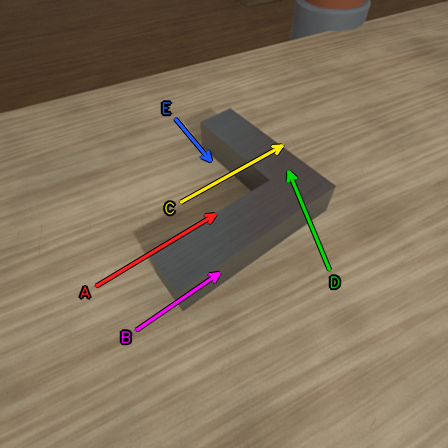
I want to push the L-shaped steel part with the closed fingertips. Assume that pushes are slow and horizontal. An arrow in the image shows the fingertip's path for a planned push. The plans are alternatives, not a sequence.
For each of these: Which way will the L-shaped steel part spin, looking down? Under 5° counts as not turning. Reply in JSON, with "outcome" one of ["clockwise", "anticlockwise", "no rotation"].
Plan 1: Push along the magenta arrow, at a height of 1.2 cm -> {"outcome": "anticlockwise"}
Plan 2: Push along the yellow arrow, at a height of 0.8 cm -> {"outcome": "clockwise"}
